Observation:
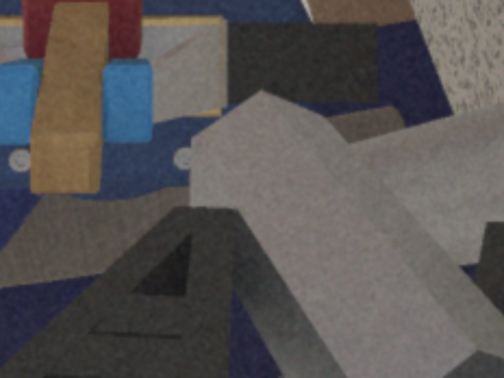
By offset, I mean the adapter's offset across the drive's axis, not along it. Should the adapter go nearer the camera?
No

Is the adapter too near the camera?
Yes

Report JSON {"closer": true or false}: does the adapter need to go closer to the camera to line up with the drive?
{"closer": false}

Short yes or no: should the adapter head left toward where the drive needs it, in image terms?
Yes

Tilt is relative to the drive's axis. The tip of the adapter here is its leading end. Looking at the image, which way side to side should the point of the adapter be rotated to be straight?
Right

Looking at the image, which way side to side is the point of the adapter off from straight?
Left
